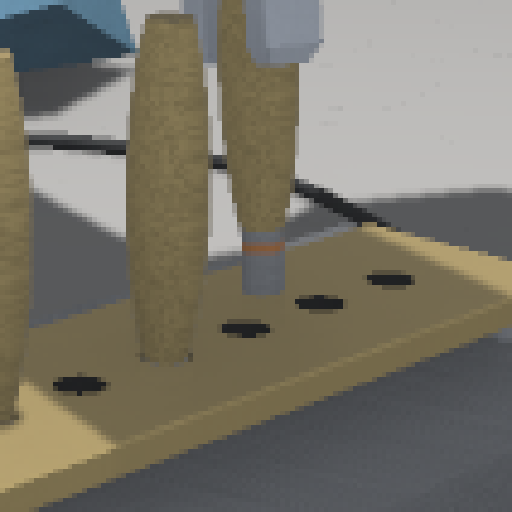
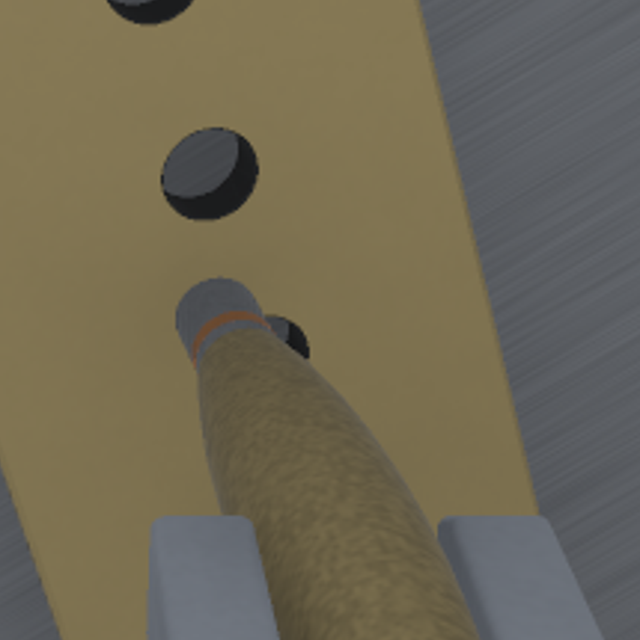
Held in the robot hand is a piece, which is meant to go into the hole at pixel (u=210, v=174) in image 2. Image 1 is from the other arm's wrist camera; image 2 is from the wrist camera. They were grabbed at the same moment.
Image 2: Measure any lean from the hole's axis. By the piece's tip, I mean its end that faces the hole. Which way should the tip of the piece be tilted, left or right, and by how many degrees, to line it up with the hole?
Left, 5 degrees

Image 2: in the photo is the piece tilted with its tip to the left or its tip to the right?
right

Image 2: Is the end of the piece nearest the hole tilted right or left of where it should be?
right

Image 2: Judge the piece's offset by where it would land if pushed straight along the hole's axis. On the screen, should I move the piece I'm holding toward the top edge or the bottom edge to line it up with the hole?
top

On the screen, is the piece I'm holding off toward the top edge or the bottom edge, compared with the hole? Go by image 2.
bottom
